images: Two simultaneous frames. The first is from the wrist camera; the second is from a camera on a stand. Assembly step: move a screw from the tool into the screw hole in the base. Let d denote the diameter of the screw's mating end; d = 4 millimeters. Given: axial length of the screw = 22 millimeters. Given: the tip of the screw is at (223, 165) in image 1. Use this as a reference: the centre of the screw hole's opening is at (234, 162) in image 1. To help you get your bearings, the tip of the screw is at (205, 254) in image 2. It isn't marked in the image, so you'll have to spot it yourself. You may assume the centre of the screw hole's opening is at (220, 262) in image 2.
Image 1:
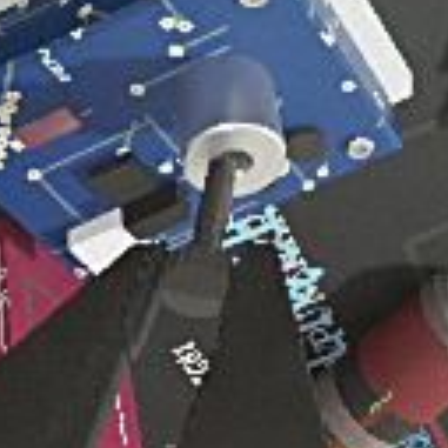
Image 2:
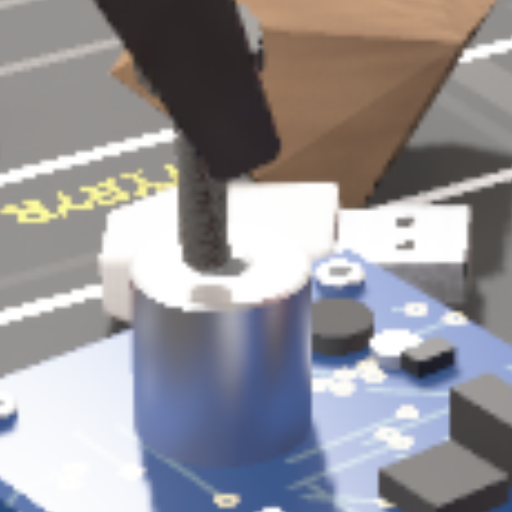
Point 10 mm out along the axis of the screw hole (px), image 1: (243, 218)
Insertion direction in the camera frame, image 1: [-0.24, -0.70, 0.67]

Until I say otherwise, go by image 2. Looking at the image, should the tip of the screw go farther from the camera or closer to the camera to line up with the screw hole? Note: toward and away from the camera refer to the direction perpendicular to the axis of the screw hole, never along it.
Farther

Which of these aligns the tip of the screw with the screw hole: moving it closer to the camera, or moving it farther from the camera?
Farther
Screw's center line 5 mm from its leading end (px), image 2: (203, 206)

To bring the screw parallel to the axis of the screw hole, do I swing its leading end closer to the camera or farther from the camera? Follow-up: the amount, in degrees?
14° closer

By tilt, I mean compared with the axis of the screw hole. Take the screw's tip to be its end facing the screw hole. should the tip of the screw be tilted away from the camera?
no
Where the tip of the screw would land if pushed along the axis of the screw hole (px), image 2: (205, 274)
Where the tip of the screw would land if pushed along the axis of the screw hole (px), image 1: (221, 156)
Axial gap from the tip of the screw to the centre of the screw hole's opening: 2 mm
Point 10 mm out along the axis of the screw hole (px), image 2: (218, 147)
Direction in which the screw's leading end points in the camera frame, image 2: [-0.05, 0.75, 0.66]

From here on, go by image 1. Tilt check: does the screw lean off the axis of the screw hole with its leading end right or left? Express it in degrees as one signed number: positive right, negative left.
14
